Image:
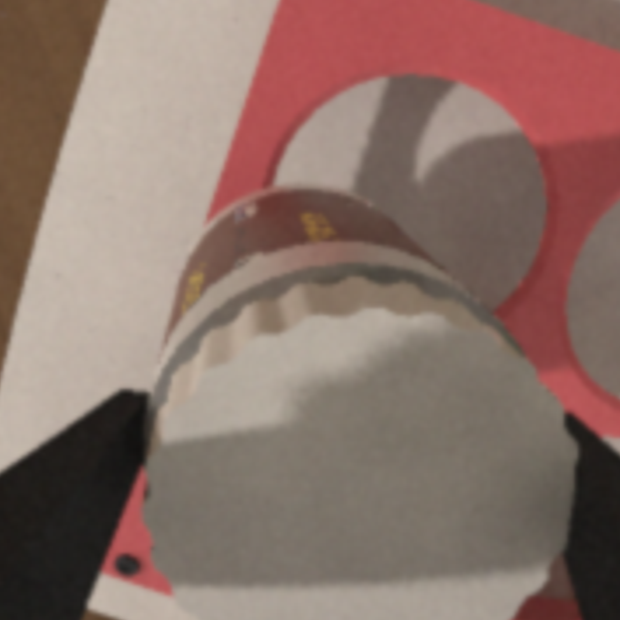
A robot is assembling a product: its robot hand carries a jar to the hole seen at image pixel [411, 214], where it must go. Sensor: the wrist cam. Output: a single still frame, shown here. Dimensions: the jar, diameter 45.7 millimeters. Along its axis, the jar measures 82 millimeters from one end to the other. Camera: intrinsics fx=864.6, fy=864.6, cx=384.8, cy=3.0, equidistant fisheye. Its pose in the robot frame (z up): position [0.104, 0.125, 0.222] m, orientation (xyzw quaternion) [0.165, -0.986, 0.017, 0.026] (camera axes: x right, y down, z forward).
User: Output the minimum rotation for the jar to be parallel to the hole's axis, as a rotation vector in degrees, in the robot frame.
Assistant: [-5, 5, 0]

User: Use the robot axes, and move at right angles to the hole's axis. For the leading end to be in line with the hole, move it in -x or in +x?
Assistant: -x

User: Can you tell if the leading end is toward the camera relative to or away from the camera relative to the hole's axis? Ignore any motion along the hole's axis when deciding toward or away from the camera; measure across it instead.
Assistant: away

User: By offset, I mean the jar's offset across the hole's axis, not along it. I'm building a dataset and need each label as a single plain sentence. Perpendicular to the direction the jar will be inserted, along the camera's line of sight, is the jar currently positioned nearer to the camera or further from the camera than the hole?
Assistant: It is positioned further from the camera.

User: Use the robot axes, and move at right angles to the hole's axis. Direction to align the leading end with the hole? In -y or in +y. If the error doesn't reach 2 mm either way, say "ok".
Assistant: -y

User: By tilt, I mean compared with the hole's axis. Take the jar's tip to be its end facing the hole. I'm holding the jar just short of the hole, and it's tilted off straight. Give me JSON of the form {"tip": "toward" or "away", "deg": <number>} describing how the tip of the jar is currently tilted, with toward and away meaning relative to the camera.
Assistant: {"tip": "away", "deg": 2}

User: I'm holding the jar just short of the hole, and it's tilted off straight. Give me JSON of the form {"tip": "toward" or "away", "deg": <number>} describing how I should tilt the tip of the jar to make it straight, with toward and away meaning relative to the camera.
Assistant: {"tip": "toward", "deg": 2}

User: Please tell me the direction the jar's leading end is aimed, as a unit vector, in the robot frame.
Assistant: [0.09, 0.08, -0.99]

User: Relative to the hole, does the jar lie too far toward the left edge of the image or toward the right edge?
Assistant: It lies too far toward the left edge.

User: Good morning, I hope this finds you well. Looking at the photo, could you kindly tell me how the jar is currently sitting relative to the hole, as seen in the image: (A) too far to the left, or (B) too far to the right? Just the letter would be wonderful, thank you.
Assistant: A

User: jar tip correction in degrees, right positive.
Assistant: 7

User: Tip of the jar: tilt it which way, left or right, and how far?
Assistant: 7° to the right

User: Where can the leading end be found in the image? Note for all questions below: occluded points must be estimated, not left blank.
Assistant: [301, 301]

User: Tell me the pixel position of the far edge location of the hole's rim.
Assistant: [423, 344]

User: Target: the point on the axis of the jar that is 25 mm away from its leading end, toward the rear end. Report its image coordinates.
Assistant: [313, 342]

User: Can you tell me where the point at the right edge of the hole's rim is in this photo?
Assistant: [548, 198]

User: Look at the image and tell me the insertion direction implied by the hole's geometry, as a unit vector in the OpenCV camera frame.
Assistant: [-0.06, 0.03, 1.00]

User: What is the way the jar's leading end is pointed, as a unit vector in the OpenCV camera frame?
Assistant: [-0.17, 0.08, 0.98]

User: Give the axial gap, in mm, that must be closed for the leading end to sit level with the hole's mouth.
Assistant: Unclear when looking along the axis: about 4 to 22 mm. A side view would settle it.

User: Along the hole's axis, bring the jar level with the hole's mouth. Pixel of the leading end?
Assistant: [303, 288]

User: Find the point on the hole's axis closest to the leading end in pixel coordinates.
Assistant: [415, 224]
